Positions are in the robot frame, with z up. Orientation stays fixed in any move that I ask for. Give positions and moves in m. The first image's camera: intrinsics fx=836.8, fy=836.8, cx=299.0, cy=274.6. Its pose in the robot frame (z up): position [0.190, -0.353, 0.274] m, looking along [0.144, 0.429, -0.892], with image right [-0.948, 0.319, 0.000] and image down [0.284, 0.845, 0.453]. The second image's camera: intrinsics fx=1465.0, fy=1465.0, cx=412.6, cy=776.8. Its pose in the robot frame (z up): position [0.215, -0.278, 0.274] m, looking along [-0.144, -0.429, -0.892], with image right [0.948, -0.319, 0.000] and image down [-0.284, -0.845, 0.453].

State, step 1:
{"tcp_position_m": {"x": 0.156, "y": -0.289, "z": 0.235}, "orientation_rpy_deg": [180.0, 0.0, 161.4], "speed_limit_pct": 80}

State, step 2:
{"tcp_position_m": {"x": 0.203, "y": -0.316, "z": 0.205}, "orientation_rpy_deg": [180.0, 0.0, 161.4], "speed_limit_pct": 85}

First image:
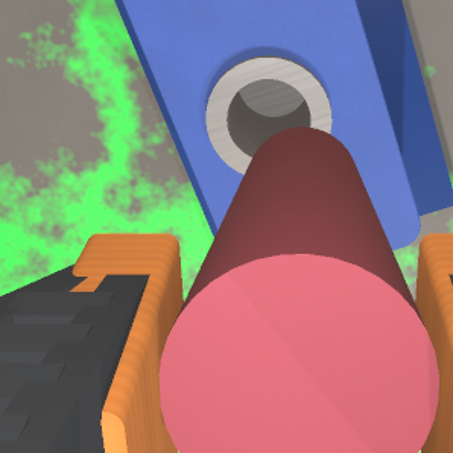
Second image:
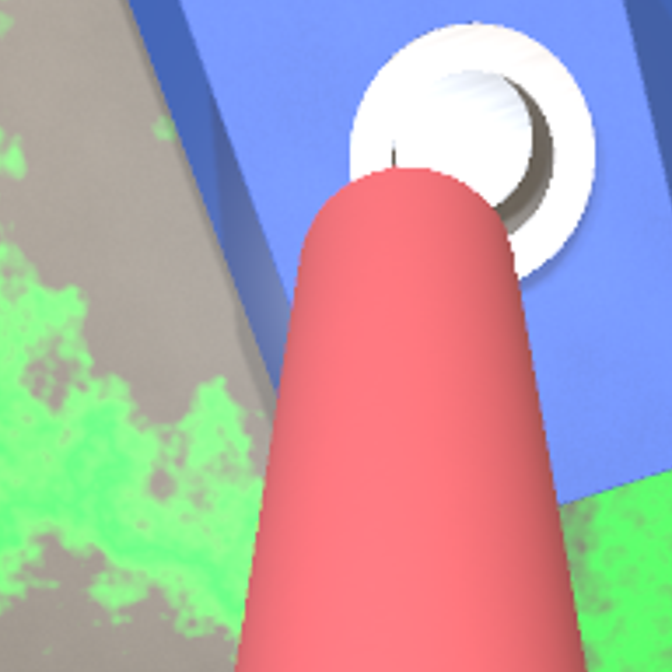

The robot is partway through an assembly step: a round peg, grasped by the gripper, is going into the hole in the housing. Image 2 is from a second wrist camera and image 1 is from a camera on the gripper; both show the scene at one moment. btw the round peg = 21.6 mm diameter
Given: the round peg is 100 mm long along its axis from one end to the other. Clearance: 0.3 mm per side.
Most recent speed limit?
85%
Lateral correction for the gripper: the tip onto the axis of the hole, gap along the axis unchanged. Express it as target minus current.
{"x": 0.010, "y": 0.003, "z": 0.000}
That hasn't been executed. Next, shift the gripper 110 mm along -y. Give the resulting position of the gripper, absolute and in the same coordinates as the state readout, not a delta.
{"x": 0.203, "y": -0.426, "z": 0.205}
